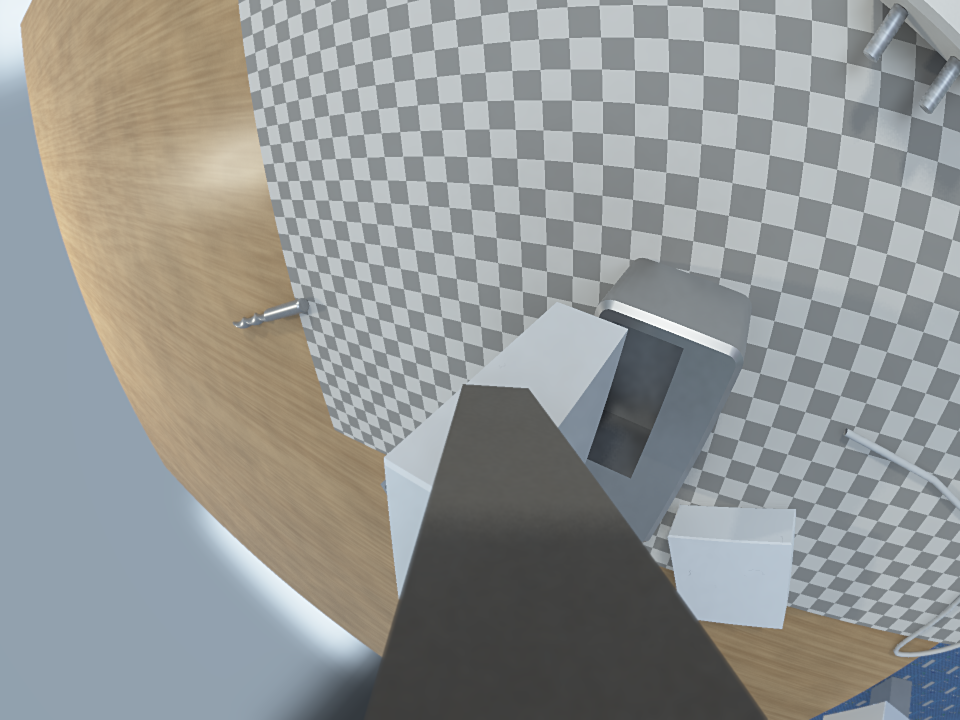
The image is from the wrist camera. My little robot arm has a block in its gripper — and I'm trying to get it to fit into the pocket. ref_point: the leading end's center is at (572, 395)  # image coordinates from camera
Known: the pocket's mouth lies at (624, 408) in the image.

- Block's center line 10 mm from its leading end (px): (557, 415)
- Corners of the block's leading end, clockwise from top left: (560, 304), (625, 329), (580, 470), (530, 445)
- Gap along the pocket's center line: 12 mm
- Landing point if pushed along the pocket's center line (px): (587, 373)
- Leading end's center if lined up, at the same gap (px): (611, 432)
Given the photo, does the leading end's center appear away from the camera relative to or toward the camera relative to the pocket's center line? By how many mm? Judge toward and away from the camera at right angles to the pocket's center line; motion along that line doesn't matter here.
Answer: Toward, 4 mm
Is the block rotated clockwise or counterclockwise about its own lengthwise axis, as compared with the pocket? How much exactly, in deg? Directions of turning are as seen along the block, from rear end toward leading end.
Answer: 0°
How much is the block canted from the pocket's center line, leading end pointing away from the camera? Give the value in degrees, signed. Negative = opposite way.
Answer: +2
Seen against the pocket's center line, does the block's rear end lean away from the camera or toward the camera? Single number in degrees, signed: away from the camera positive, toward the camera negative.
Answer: -2
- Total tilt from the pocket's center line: 2°
